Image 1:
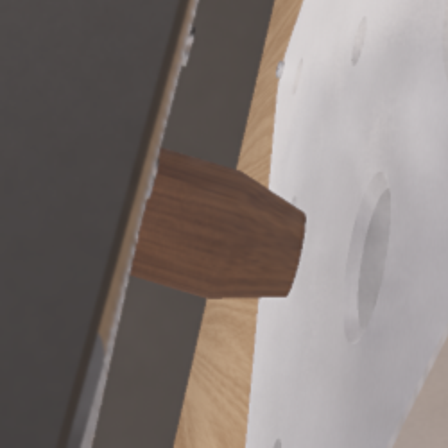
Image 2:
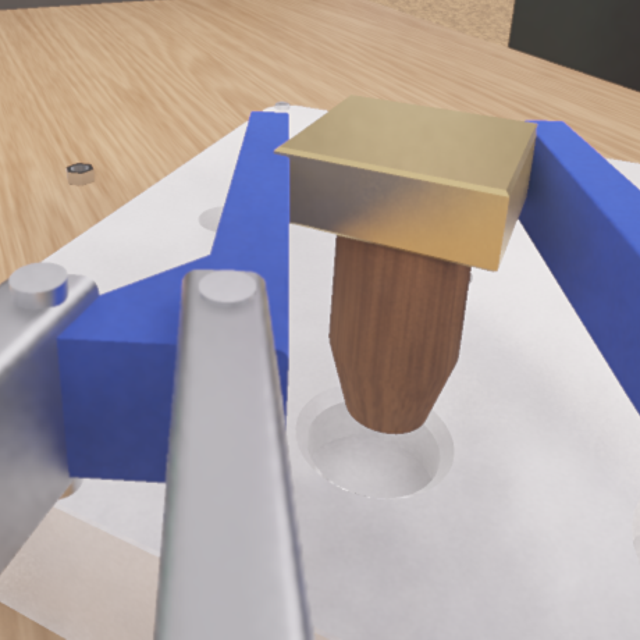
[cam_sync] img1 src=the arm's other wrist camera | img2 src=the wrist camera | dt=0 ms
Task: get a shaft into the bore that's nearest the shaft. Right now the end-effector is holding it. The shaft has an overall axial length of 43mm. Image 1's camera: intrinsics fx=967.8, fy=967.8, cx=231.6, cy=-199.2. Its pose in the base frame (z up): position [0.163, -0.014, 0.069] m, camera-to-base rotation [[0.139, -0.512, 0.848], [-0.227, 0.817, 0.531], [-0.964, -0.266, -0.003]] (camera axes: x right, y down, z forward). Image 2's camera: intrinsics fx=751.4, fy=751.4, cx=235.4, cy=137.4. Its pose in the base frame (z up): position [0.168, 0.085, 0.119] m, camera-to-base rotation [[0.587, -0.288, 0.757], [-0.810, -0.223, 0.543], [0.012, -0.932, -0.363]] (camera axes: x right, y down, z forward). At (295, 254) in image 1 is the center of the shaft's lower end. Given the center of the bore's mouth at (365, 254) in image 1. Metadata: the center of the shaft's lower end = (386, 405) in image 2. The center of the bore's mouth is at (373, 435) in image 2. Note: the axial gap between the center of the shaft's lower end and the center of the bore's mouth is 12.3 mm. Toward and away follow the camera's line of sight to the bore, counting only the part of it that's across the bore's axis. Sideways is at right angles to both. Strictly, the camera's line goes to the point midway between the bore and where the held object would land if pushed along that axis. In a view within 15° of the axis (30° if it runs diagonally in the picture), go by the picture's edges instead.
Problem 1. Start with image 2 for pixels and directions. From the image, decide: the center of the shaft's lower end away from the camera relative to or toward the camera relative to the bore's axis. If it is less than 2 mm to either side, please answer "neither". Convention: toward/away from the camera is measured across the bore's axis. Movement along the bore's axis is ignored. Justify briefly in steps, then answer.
Image 2: leading end at (386, 405), bore at (373, 435)
Image 1: leading end at (295, 254), bore at (365, 254)
Let g be the gap along the axis, d the offset away from image 2's camera, and s the offset to the right in image 2
s ≈ 1.4 mm
In image 2 it looks 4.5 mm out along the axis: 0.74 g + 0.67 d = 4.5
In image 1 it looks 10.4 mm out along the axis: 0.97 g + 0.2 d - 0.13 s = 10.4
Solving: g = 12.3 mm, d = -6.9 mm
Answer: Toward
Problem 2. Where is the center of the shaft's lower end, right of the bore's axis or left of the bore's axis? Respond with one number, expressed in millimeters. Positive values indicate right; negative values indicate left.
+1.4
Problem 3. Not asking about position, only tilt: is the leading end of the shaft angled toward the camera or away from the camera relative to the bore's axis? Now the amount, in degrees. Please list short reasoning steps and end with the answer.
Leading end at (386, 405)
30 mm back along its center line: (405, 225)
If it were straight, that would be at (404, 228)
The difference has a component of 3.4 px away from the camera
At about 3.37 px/mm, that's 3.4 / 3.37 = 1.0 mm
Its rear end leans asin(1.0 / 30) = 2° that way, so its leading end points toward the camera
Answer: Toward, 2°
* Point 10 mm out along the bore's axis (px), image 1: (305, 238)
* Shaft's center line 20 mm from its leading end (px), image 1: (170, 216)
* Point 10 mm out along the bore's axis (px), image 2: (378, 386)
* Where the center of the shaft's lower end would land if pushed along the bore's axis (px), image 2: (379, 469)
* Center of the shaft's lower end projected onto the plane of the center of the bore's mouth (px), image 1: (372, 275)
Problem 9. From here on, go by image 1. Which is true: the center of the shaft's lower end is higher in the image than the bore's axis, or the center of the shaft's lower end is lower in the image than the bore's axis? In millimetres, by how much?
Lower, 2.6 mm
